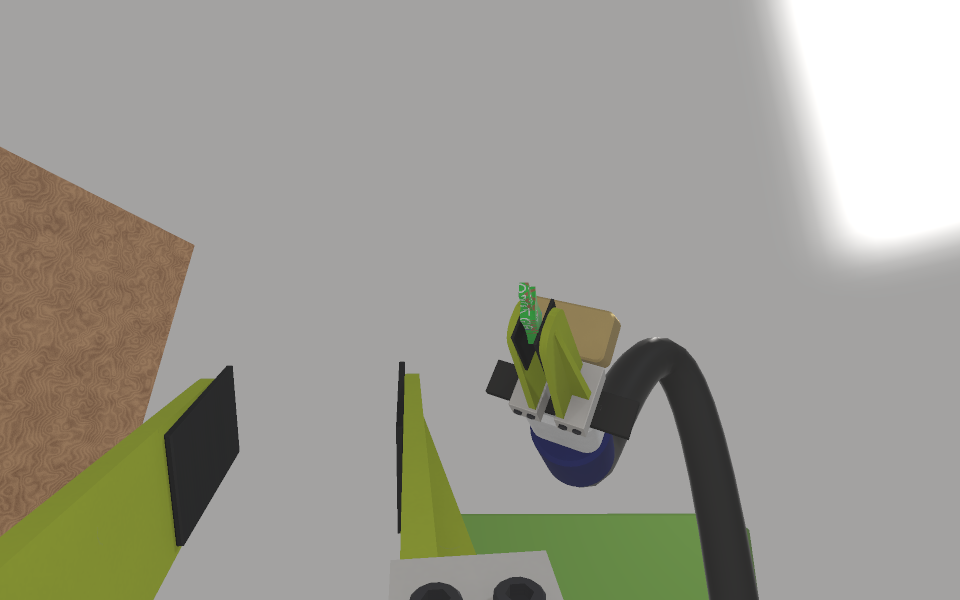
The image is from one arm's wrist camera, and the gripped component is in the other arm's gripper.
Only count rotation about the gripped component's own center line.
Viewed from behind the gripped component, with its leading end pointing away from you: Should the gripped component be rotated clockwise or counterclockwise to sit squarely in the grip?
counterclockwise
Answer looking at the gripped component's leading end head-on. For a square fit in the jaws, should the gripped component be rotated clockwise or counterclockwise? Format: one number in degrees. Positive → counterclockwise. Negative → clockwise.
-19
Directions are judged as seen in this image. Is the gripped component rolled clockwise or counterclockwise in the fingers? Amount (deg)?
counterclockwise, 19°
